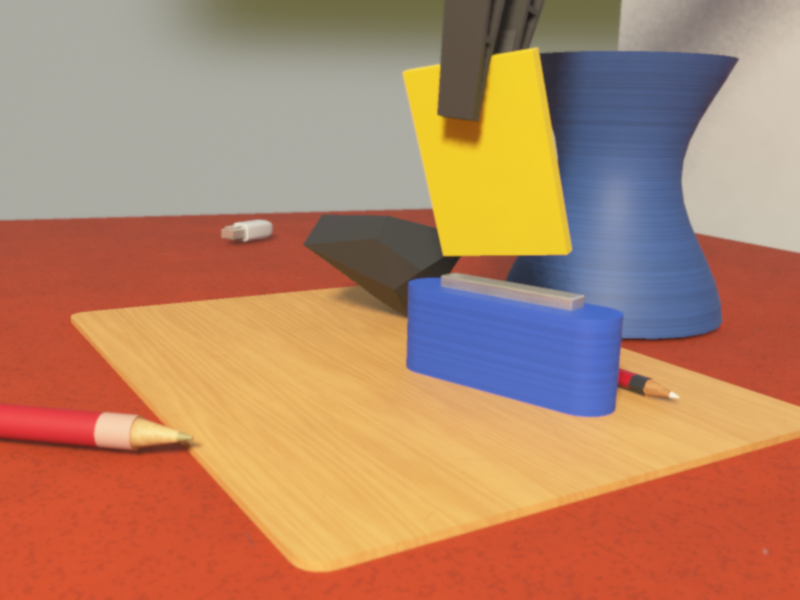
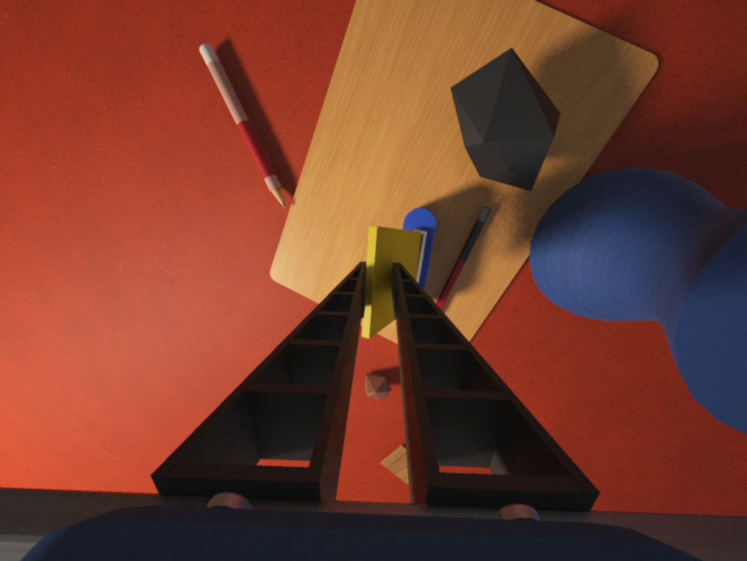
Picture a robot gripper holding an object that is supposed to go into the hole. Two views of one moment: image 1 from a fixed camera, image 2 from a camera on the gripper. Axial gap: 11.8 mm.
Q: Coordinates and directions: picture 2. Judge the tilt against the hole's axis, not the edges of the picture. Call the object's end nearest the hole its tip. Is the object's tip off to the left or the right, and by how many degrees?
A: The right, 14.3°
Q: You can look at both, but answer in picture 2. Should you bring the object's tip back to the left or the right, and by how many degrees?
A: The left, 14.3°
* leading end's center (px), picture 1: [505, 253]
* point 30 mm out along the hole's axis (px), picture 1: [513, 206]
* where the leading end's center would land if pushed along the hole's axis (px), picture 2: [415, 265]
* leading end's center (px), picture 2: [414, 269]
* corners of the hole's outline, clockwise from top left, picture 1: [448, 275], [456, 273], [576, 295], [569, 297]
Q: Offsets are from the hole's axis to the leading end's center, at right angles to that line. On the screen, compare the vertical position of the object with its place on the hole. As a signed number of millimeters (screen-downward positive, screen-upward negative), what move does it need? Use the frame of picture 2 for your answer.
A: +3 mm
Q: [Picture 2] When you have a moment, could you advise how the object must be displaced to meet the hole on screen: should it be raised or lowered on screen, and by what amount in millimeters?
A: Lowered, 3 mm
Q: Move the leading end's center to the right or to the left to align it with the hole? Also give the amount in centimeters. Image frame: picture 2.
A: 0.0 cm
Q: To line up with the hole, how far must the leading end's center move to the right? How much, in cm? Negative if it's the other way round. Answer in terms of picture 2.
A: 0.0
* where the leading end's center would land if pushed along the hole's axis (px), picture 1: [503, 283]
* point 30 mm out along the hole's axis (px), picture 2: [412, 280]
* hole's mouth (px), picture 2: [414, 269]
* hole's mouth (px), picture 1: [509, 284]
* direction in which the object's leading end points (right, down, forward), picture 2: [0.42, -0.13, 0.90]
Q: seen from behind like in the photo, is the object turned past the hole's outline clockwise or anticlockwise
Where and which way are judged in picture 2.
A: anticlockwise
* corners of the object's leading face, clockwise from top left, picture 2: [415, 231], [421, 231], [413, 306], [408, 305]
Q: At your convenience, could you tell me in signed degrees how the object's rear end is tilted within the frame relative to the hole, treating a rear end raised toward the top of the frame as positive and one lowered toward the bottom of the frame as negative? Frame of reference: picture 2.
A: +7.8°
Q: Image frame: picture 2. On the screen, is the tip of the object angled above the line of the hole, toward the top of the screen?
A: No
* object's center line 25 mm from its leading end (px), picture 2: [402, 273]
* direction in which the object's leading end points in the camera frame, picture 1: [0.23, 0.91, 0.34]
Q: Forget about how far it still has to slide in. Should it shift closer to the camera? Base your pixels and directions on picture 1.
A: Yes
